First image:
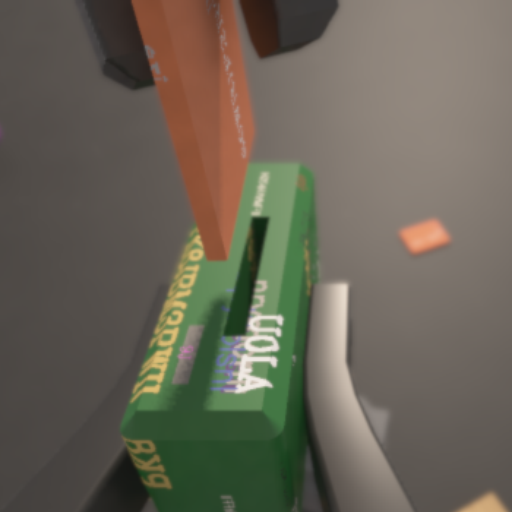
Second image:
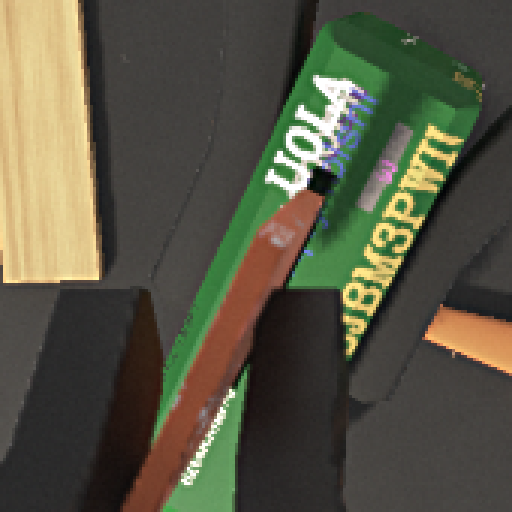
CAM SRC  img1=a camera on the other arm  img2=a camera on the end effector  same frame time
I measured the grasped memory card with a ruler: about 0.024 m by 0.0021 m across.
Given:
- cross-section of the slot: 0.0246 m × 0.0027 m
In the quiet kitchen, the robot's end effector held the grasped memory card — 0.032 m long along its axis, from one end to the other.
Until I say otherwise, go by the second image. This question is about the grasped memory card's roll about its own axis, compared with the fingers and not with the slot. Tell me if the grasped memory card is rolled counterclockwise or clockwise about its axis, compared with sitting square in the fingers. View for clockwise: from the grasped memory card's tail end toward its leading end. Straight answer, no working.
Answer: clockwise
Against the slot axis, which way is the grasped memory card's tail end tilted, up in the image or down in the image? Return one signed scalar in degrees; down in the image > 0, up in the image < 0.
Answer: -5
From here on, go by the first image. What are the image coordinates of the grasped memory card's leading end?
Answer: [233, 190]
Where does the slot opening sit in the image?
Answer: [249, 269]
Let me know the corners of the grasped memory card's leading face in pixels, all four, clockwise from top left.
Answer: [238, 132], [255, 132], [227, 262], [207, 262]
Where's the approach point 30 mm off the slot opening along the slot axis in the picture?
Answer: [206, 14]
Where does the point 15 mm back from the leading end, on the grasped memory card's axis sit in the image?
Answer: [205, 60]
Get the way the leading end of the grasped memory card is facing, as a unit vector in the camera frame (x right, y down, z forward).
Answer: [0.01, 0.65, 0.76]
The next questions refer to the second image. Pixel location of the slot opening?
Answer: [274, 280]
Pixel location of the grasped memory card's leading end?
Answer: [255, 311]
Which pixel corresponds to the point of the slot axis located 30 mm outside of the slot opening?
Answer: [207, 376]
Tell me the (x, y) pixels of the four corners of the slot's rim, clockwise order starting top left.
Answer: [316, 164], [341, 177], [236, 389], [212, 377]
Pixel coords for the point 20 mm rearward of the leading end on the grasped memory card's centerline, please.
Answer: [220, 360]
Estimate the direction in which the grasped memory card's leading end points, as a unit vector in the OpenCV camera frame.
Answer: [0.00, -0.26, 0.97]
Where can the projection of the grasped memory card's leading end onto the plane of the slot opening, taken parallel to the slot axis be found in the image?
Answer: [277, 280]
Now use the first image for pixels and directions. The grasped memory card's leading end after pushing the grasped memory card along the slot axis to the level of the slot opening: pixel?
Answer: [247, 269]
